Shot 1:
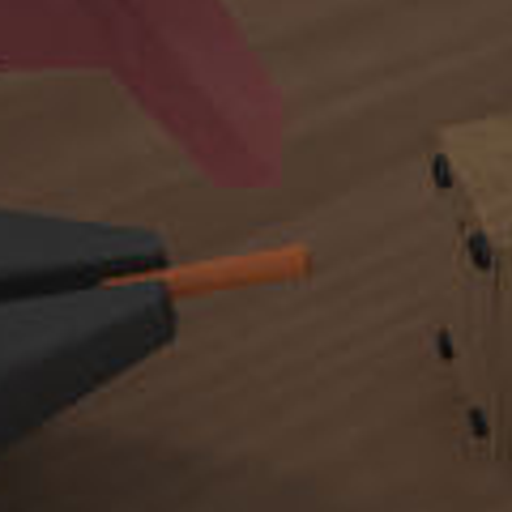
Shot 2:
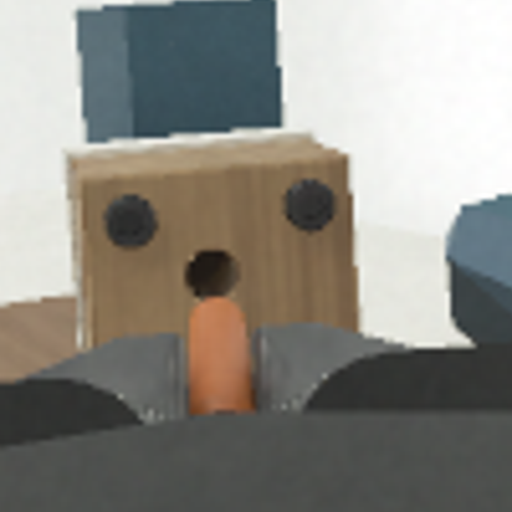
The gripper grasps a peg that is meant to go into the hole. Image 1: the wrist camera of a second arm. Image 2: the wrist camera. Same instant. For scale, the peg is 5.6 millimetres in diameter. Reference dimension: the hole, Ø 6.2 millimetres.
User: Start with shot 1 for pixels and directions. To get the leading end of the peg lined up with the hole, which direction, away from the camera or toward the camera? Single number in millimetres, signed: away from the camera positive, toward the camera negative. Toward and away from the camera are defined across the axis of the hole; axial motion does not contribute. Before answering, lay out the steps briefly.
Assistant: Tip at (309, 259), hole at (462, 233)
Gap along the axis ≈ 27.8 mm
Pushed straight in, it lands at (457, 223)
Its miss has a component of 2.6 px away from the camera
Scale that way ≈ 1.25 px/mm
Offset = 2.6 / 1.25 = 2.1 mm
Answer: -2.1

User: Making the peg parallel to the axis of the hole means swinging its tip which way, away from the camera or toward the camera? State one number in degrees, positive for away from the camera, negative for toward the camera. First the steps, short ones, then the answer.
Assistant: If it were straight, the peg would be seen about 84° from end-on
It's seen about 89° from end-on
Its tail end leans 89 - 84 = 5° away from the camera, so its tip points toward the camera
Answer: +5
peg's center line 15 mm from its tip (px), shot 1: (227, 273)
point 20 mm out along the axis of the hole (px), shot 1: (356, 259)
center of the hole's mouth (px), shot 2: (212, 275)
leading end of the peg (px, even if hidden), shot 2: (216, 323)
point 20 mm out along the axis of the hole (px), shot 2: (234, 305)
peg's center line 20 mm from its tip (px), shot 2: (220, 372)
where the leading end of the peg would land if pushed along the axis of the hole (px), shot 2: (188, 278)
